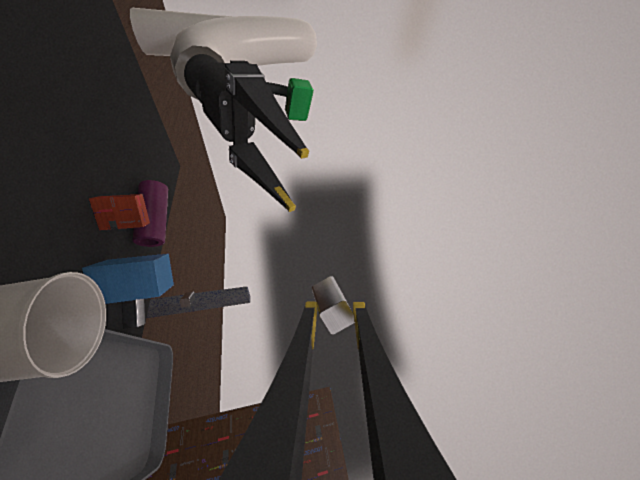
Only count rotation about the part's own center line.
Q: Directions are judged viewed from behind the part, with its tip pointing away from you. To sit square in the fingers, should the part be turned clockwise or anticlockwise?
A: Clockwise
